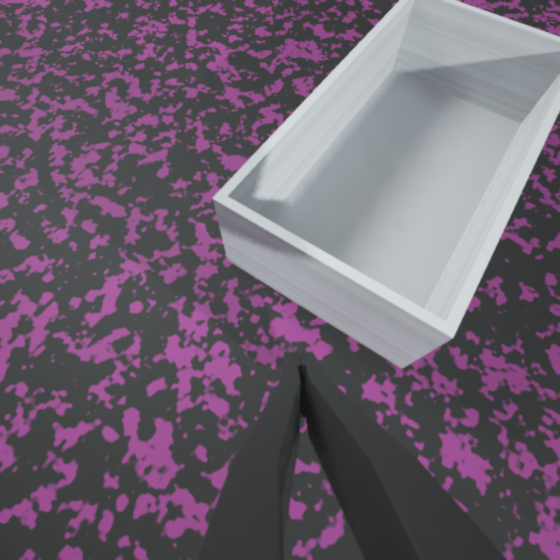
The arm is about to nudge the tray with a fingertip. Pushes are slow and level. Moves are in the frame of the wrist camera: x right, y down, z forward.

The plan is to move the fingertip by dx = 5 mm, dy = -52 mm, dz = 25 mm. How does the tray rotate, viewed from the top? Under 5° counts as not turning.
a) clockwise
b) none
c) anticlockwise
a

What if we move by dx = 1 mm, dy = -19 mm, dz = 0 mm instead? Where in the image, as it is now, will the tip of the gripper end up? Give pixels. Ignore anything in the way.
[301, 327]
